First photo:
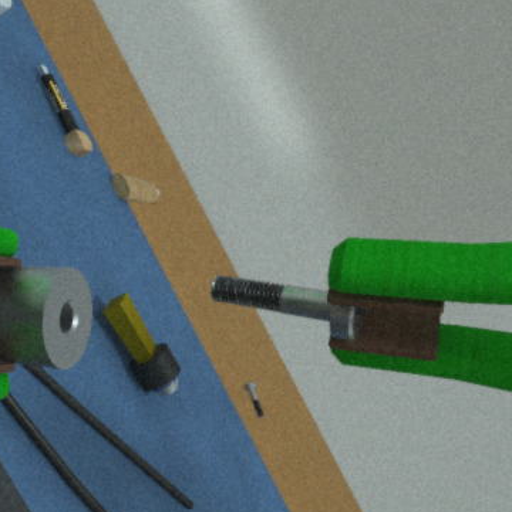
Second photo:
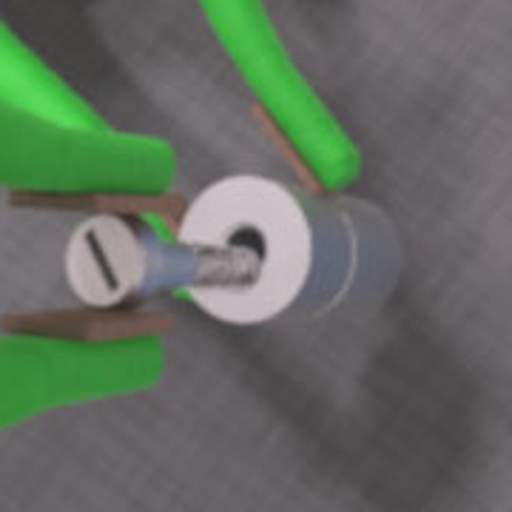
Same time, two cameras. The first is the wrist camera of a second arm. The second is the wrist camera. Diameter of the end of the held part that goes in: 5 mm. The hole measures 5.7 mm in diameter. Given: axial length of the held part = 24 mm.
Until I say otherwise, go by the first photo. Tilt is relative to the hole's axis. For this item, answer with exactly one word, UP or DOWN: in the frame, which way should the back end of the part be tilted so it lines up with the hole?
UP

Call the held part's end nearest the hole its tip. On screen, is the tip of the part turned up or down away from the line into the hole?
up

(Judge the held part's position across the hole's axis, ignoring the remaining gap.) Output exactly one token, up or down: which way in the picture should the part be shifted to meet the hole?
down

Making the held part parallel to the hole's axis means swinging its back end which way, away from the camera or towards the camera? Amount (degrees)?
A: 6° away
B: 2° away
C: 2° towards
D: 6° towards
A

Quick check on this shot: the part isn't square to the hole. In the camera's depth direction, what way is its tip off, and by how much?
Away from the camera, 6°

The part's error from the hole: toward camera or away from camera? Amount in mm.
Away from camera, 9.2 mm.

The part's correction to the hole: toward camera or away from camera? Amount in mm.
Toward camera, 9.2 mm.

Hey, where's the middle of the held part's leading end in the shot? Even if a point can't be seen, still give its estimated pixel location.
(216, 287)

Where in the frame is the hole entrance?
(69, 318)

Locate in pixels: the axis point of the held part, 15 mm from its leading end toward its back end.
(301, 301)

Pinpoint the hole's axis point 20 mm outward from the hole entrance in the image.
(172, 327)

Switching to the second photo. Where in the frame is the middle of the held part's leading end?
(243, 270)

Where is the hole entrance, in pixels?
(242, 249)

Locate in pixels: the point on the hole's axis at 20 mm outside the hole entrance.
(169, 243)

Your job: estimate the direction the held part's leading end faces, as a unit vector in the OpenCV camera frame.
[0.54, 0.08, 0.84]

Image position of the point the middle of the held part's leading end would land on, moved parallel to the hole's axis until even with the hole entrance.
(324, 274)

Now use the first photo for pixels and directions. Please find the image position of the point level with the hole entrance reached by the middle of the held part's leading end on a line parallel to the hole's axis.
(94, 281)
